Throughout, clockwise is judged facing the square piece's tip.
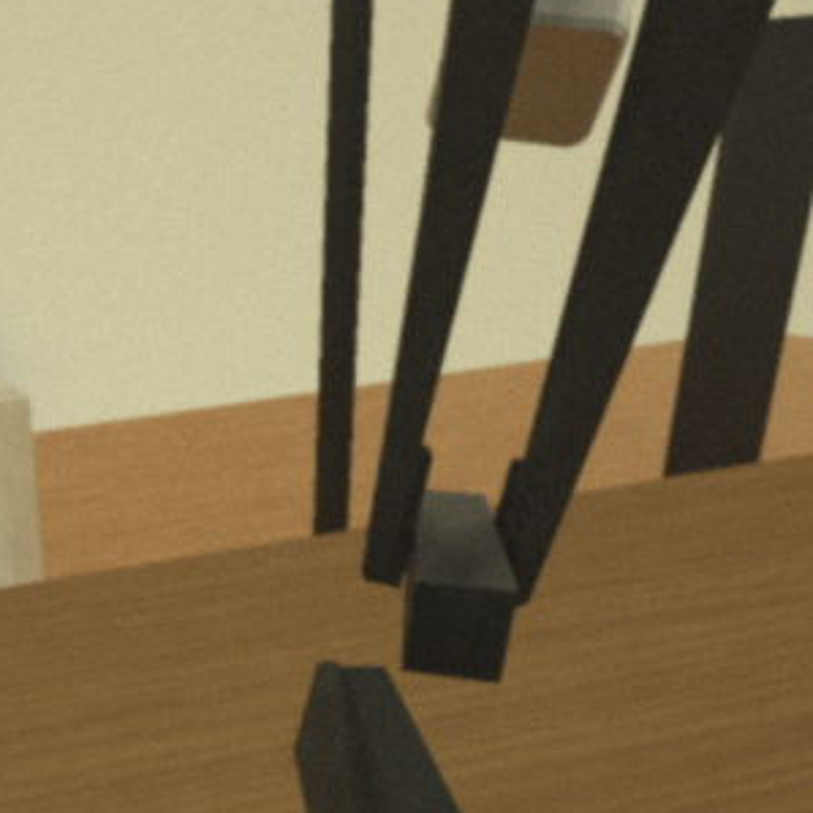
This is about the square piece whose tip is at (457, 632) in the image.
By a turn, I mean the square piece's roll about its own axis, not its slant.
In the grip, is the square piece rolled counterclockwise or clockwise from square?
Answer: counterclockwise
